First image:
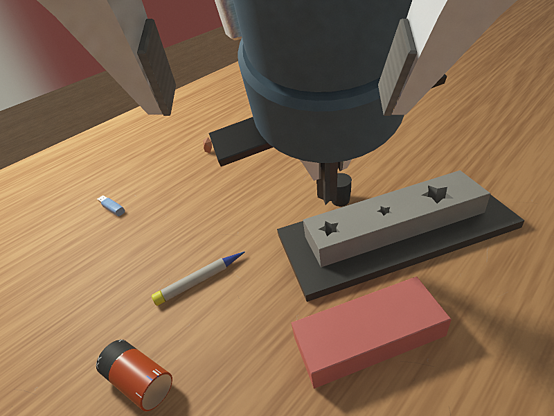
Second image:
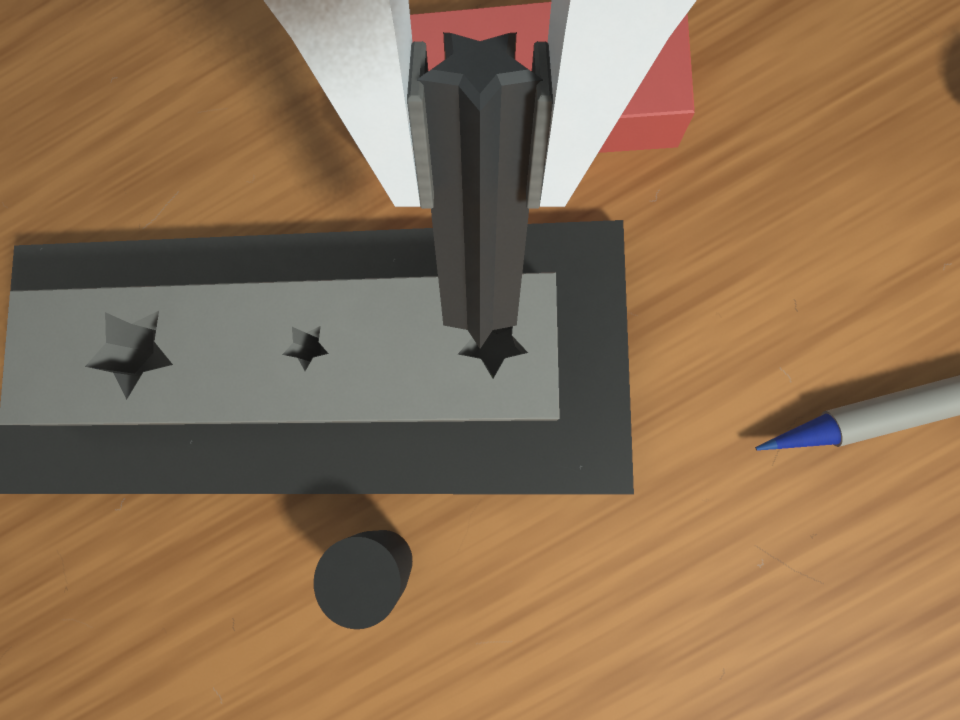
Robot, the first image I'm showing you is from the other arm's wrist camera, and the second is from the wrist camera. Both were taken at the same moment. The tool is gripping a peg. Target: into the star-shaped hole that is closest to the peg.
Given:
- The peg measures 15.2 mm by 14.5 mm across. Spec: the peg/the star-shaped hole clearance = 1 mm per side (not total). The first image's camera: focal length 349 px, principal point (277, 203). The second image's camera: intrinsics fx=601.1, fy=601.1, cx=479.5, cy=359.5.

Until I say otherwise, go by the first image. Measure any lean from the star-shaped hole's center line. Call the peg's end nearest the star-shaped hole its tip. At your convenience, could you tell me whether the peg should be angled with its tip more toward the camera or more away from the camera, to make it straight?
Toward
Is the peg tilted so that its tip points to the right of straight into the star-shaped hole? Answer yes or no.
no
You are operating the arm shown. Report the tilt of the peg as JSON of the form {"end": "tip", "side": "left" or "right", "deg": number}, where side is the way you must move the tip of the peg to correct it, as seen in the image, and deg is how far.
{"end": "tip", "side": "right", "deg": 2}
